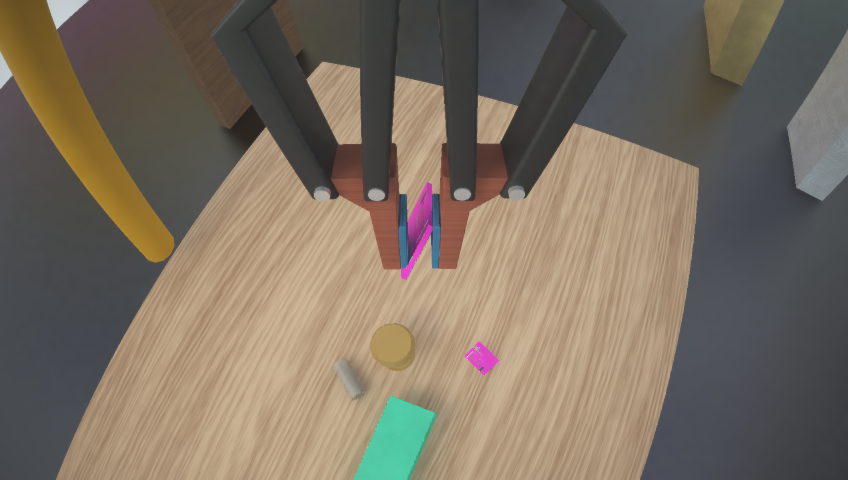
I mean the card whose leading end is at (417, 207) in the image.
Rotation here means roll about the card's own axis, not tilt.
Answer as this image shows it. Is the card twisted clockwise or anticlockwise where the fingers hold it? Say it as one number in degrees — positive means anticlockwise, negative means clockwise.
-23.7
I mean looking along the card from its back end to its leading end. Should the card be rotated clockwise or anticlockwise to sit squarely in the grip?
Anticlockwise
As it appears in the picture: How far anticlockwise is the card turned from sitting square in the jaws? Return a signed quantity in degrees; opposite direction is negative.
-23.7
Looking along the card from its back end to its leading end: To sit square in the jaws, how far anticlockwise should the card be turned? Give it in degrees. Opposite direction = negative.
23.7
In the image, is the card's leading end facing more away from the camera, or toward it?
Away
